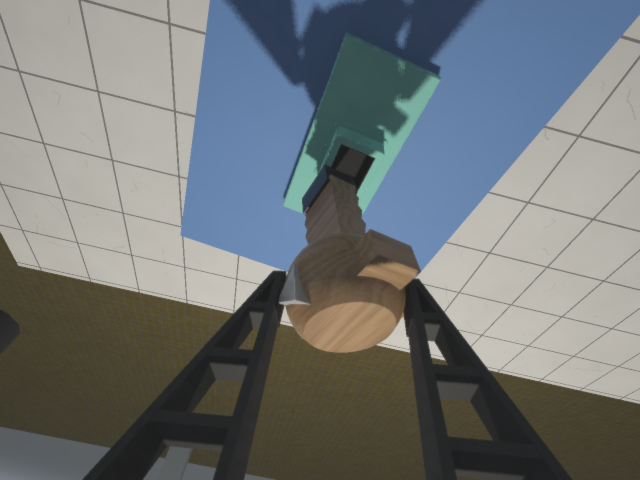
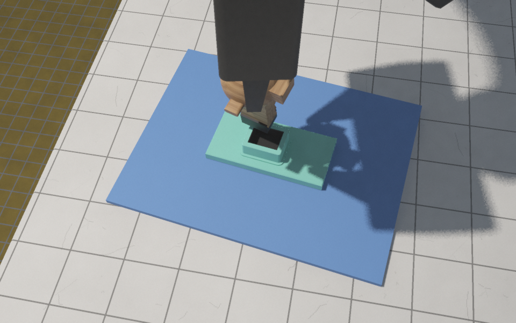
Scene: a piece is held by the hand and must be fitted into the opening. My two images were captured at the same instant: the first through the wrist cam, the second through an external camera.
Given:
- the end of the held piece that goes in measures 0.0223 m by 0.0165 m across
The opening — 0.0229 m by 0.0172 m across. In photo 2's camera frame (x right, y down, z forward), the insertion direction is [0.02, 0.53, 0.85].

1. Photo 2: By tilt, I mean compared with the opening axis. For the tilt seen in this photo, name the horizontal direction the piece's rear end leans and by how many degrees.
Left, 4°
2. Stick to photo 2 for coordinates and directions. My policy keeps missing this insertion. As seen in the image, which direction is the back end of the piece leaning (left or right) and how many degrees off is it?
Left, 4 degrees
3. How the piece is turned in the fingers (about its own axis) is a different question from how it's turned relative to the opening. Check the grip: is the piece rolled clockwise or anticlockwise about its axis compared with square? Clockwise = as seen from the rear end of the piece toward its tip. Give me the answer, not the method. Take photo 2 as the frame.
clockwise
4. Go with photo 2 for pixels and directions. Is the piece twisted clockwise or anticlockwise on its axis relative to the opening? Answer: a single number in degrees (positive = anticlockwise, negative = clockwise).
-10
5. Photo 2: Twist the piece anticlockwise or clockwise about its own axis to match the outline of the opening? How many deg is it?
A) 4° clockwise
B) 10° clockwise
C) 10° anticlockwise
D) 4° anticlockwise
C
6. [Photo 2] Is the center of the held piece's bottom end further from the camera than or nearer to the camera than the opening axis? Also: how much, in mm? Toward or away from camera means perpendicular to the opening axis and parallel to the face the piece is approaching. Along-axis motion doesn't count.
further, 9.9 mm
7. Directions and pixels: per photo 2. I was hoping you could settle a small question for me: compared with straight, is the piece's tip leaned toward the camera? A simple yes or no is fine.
No
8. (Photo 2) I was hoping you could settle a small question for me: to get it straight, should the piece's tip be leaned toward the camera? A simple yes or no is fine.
Yes
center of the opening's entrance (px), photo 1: [348, 171]
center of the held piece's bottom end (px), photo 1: [327, 187]
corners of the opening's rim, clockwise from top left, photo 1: [341, 145], [374, 158], [354, 195], [324, 183]
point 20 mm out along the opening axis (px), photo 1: [346, 192]
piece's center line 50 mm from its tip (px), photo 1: [338, 261]
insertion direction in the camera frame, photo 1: [0.10, -0.63, 0.77]
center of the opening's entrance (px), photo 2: [265, 136]
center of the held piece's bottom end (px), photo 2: [259, 119]
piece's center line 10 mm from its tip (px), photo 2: [258, 114]
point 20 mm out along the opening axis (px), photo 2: [265, 121]
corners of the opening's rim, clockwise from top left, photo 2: [255, 124], [283, 132], [276, 149], [248, 141]
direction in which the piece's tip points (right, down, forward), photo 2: [0.08, 0.37, 0.93]
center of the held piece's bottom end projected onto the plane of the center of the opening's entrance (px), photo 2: [259, 126]
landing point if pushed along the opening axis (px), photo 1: [328, 178]
